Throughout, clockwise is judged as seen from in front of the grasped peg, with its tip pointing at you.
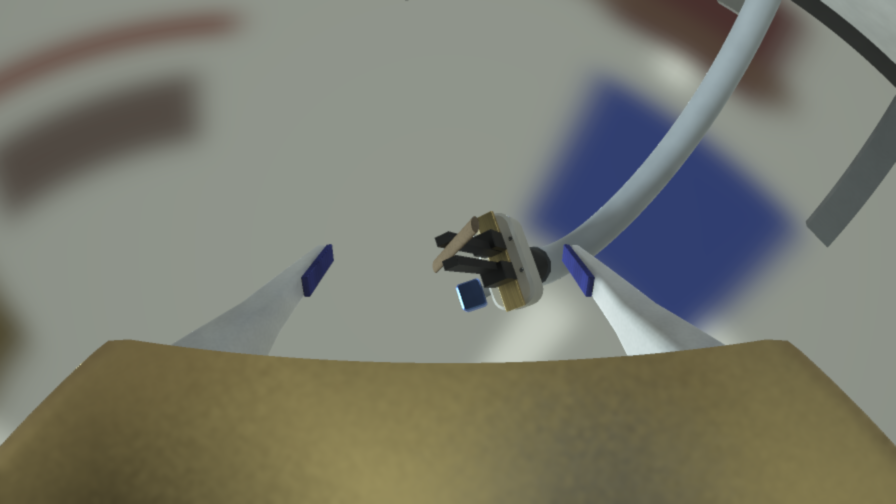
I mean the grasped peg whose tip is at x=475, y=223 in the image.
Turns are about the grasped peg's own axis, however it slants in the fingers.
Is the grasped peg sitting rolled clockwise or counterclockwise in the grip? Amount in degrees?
Clockwise, 17 degrees
